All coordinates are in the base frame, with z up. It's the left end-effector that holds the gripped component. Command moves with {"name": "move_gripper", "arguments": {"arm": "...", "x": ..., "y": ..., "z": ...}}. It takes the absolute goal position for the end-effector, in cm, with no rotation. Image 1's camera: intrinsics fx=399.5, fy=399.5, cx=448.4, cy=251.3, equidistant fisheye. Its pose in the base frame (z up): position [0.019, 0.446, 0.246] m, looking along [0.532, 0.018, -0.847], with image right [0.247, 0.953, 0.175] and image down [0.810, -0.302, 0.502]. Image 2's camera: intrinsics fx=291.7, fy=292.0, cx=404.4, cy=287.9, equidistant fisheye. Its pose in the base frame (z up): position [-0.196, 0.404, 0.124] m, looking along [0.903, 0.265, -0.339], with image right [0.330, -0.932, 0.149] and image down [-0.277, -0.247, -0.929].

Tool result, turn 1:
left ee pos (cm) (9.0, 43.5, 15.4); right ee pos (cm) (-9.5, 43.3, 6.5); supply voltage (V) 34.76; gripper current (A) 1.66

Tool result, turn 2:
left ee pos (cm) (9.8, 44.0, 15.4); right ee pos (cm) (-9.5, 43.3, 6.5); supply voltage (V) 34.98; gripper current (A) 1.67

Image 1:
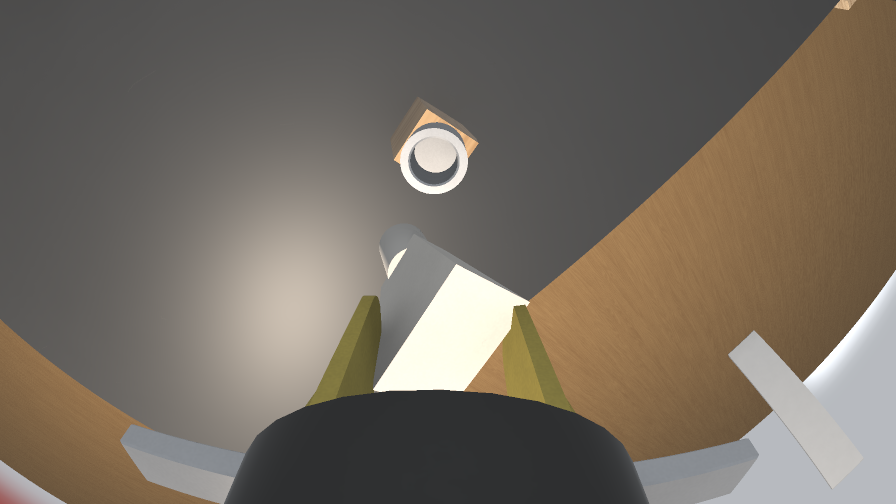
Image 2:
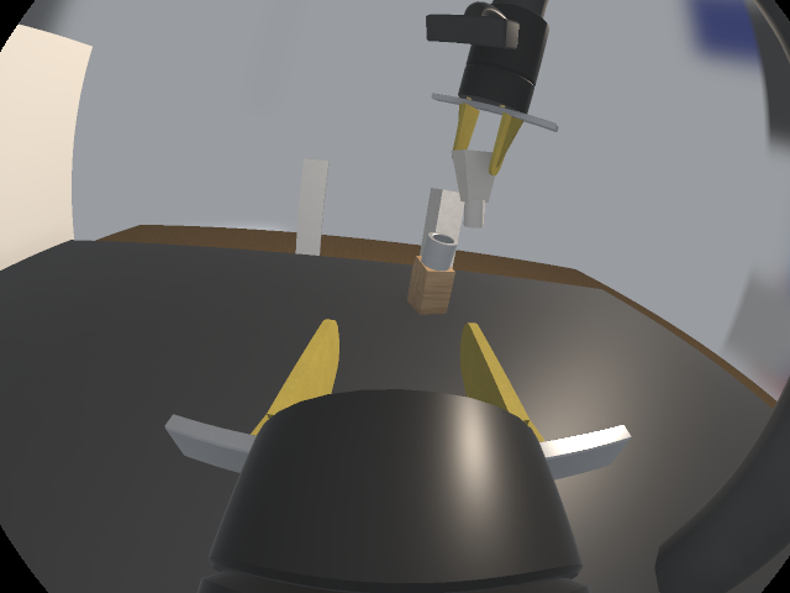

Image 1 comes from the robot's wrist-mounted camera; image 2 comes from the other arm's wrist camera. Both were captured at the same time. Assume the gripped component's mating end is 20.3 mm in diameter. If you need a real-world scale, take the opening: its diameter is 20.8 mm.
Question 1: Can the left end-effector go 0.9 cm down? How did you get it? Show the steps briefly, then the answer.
Now at (9.8, 44.0, 15.4)
Move by (0.0, 0.0, -0.9)
x: 9.8 + 0.0 = 9.8
y: 44.0 + 0.0 = 44.0
z: 15.4 - 0.9 = 14.5
So: {"name": "move_gripper", "arguments": {"arm": "left", "x": 9.8, "y": 44.0, "z": 14.5}}
